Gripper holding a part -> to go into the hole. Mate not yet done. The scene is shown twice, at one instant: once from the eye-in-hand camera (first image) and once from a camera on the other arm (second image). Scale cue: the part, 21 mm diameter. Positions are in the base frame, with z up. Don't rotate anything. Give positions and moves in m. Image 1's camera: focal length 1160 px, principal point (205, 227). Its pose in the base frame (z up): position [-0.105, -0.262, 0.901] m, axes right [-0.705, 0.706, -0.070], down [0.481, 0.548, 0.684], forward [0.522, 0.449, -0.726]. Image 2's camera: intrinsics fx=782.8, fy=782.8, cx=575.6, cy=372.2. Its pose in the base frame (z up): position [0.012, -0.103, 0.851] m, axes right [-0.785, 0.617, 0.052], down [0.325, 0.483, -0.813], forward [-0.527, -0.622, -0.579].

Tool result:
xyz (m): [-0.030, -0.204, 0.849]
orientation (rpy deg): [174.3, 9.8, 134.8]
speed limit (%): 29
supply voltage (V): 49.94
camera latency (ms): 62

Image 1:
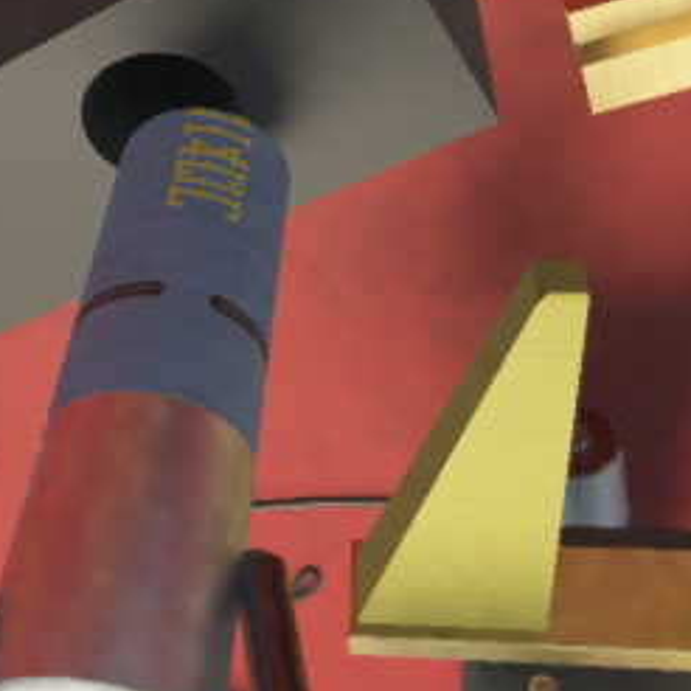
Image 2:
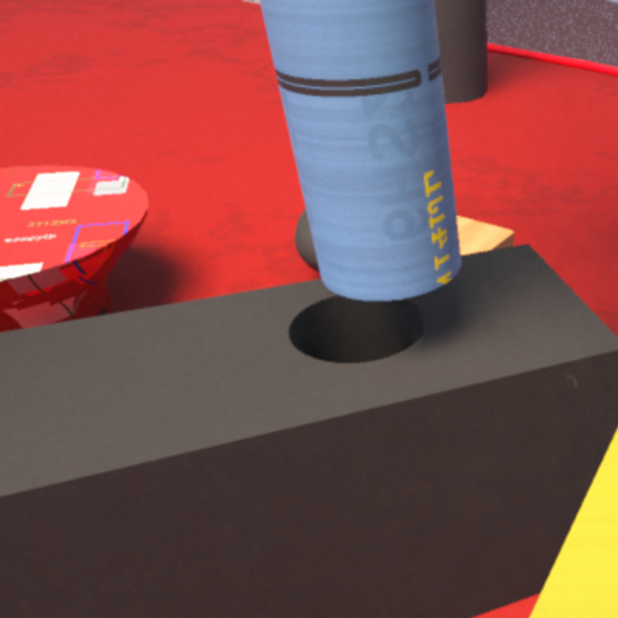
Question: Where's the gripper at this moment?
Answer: [-0.030, -0.204, 0.849]
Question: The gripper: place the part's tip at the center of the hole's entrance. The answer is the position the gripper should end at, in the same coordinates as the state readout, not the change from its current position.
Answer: [-0.025, -0.208, 0.838]
